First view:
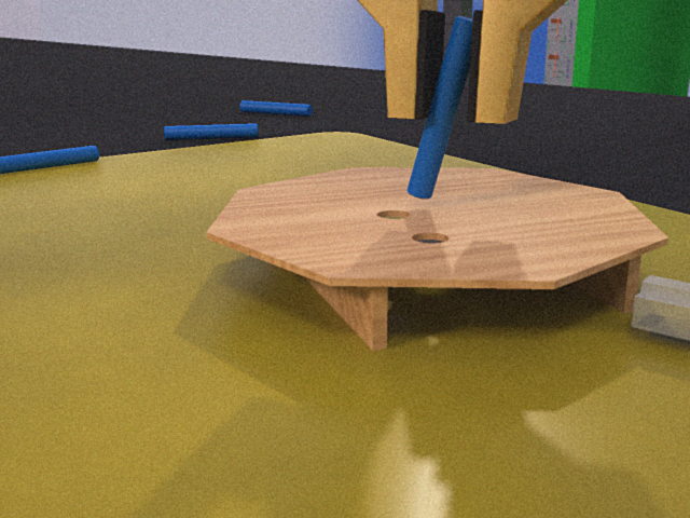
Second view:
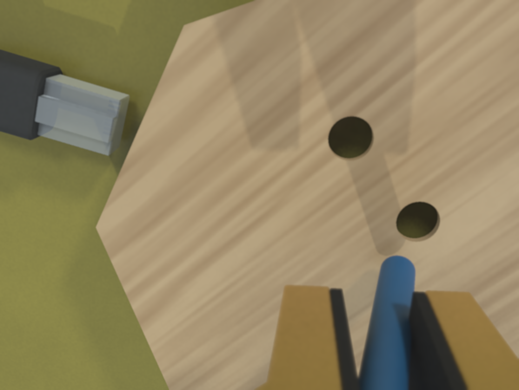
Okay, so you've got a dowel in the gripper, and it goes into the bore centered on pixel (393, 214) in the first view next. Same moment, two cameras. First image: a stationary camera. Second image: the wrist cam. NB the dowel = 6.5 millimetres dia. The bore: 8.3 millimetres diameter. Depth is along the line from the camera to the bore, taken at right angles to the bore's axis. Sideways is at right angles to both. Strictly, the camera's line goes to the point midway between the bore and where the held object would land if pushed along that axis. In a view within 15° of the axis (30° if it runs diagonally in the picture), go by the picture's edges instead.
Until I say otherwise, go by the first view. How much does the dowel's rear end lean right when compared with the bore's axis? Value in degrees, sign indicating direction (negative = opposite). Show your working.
Leading end at (418, 194)
30 mm back along its center line: (452, 77)
If it were straight, that would be at (421, 72)
The difference has a component of 30.5 px right
At about 4.22 px/mm, that's 30.5 / 4.22 = 7.2 mm
Its rear end leans asin(7.2 / 30) = 14° that way, so its leading end points left
Answer: 14
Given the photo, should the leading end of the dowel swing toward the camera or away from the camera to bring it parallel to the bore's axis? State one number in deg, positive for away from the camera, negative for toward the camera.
-4
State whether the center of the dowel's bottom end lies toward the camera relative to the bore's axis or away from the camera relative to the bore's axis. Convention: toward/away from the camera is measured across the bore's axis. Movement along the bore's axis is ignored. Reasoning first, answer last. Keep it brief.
The first view: leading end at (418, 194), bore at (393, 214)
The second view: leading end at (397, 270), bore at (418, 221)
Let g be the gap along the axis, d the offset away from the first view's camera, and s the offset to the right in the first view
s ≈ 6.1 mm
In the first view it looks 5.0 mm out along the axis: 0.97 g + 0.26 d = 5.0
In the second view it looks 6.0 mm out along the axis: 0.44 g + 0.86 d - 0.27 s = 6.0
Solving: g = 3.2 mm, d = 7.2 mm
Answer: Away
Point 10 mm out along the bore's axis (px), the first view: (394, 174)
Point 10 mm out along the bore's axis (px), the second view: (431, 243)
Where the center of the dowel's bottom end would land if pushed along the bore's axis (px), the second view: (394, 262)
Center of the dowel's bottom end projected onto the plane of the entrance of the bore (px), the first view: (418, 207)
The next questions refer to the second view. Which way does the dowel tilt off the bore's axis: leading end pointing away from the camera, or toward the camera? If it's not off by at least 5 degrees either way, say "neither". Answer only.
Away
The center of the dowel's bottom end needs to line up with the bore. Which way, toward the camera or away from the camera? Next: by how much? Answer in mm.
Toward, 5.7 mm
